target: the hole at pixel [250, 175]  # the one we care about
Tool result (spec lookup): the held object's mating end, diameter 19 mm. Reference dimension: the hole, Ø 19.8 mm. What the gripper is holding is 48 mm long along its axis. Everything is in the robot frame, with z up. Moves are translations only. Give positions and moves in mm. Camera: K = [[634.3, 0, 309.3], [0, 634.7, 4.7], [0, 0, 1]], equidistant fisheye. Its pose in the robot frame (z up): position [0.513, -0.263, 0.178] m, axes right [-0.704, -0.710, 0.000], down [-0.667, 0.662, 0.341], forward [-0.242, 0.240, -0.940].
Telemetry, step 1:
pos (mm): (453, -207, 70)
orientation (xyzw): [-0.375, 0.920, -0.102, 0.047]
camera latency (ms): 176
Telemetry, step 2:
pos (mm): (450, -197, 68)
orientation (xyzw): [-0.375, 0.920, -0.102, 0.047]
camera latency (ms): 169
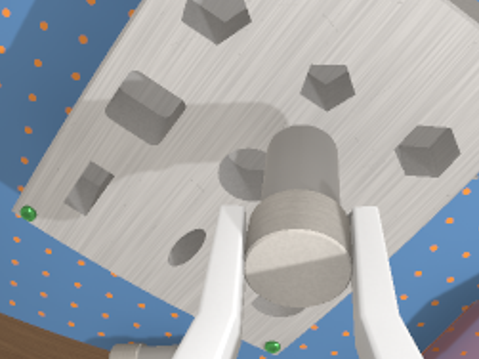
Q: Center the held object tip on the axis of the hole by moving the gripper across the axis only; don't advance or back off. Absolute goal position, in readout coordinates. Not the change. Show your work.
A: Now at (450, -197, 68)
Move by (-1, 23, 0)
x: 450 - 1 = 449
y: -197 + 23 = -174
z: 68 + 0 = 68
Final answer: (449, -174, 68)
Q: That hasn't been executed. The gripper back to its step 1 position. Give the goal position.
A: (453, -207, 70)
